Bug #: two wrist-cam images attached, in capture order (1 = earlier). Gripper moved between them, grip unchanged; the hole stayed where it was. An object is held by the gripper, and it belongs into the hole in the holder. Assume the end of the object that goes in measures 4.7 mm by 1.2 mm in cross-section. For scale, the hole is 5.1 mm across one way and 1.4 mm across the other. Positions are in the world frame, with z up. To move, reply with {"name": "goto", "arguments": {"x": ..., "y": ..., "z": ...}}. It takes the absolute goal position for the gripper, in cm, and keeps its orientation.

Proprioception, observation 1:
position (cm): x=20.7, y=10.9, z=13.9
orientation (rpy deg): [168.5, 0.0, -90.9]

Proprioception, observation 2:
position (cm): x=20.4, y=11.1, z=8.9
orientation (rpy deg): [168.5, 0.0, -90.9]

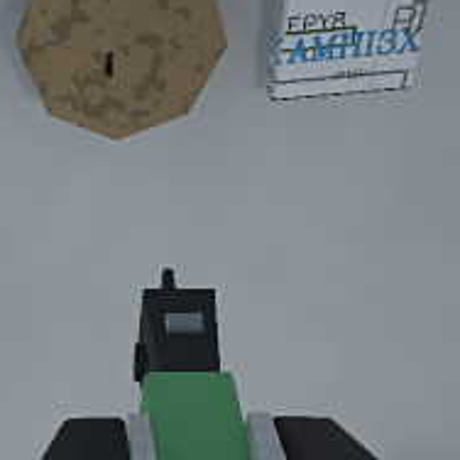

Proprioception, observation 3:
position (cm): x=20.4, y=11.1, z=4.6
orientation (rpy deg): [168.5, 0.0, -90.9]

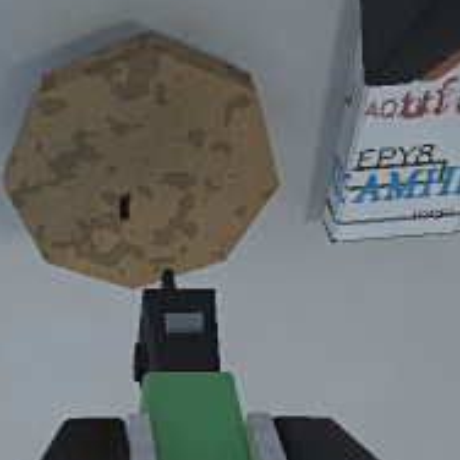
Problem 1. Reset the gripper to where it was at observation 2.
{"name": "goto", "arguments": {"x": 20.4, "y": 11.1, "z": 8.9}}

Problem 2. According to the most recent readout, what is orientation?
[168.5, 0.0, -90.9]
